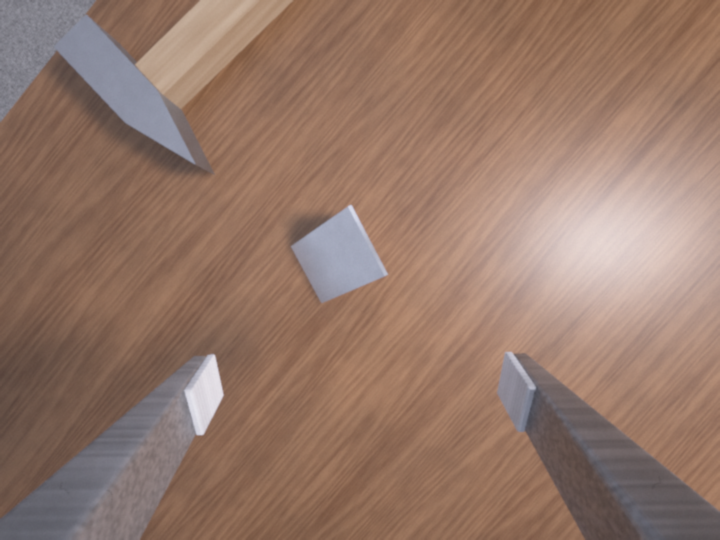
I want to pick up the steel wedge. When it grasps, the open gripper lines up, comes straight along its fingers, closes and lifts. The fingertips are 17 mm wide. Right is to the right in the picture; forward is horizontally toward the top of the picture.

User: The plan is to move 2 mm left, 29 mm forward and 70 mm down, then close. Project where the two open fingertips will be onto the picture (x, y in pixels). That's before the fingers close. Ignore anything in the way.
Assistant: (271, 272) and (442, 271)

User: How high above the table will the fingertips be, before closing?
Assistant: 46 mm

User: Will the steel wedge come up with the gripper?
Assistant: No.
